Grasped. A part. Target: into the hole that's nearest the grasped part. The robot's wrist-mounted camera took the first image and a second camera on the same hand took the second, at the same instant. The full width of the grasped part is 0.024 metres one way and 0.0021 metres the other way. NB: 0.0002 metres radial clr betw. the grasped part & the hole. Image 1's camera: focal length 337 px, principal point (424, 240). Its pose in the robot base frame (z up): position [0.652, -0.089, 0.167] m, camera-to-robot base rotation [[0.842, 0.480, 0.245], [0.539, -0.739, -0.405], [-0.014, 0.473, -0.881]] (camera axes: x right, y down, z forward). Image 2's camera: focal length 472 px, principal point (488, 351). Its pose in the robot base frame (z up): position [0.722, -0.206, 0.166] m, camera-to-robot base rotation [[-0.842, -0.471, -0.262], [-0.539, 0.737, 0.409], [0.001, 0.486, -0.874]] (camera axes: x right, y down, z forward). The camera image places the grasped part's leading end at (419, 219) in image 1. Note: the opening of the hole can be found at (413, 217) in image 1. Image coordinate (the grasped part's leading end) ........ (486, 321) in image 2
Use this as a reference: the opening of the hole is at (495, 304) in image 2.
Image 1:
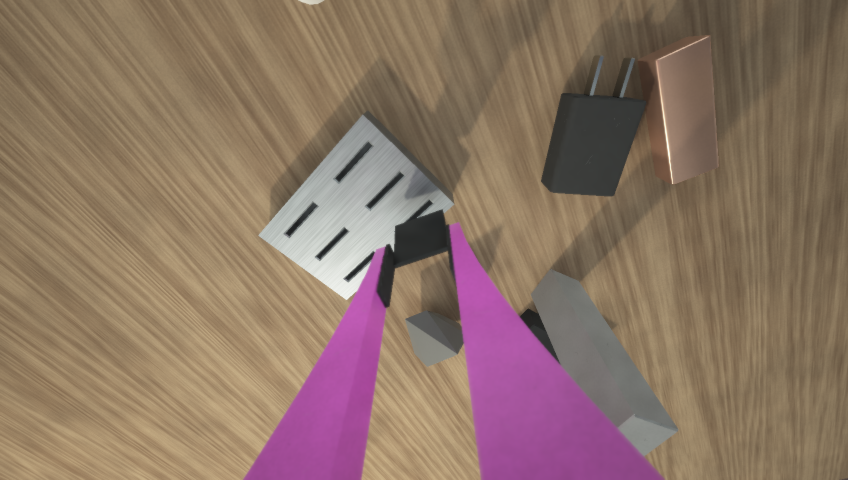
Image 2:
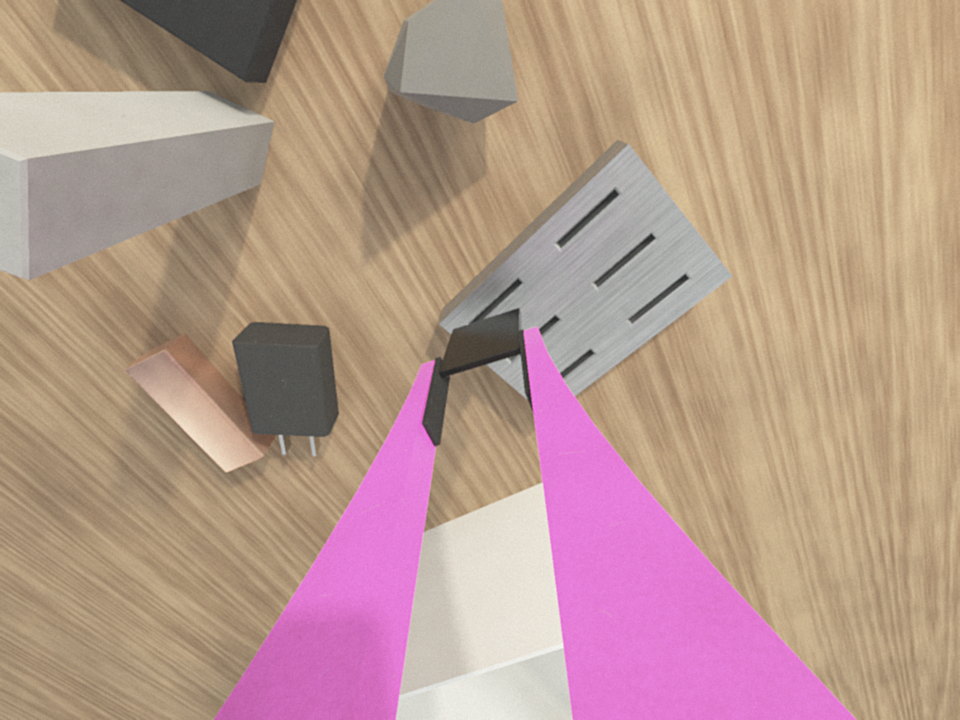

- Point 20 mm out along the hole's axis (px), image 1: (412, 236)
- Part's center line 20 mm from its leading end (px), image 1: (421, 241)
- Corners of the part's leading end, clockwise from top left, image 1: (395, 225), (442, 208), (443, 212), (396, 229)
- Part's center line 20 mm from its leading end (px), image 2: (482, 345)
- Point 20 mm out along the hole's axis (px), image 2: (495, 330)
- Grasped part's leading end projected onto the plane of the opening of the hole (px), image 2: (486, 312)
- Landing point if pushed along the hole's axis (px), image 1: (419, 212)
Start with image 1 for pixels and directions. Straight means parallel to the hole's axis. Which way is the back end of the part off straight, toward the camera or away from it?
Away from the camera, by 3°.
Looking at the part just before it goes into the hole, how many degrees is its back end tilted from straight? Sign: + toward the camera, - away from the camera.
-3°
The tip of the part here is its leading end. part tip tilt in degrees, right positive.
-4
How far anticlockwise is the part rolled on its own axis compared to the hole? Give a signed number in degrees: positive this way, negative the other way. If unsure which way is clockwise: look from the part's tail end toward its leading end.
-24
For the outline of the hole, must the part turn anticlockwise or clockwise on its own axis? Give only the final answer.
Anticlockwise
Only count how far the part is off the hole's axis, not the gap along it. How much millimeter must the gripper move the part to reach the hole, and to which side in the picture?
2.7 mm to the left
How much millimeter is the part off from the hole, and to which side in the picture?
2.7 mm to the right
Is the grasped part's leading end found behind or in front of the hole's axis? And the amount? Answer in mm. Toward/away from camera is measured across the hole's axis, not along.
3.0 mm in front
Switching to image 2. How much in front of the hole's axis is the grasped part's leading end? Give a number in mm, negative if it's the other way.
-2.8
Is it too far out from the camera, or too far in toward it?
Too far out from the camera, 2.8 mm.
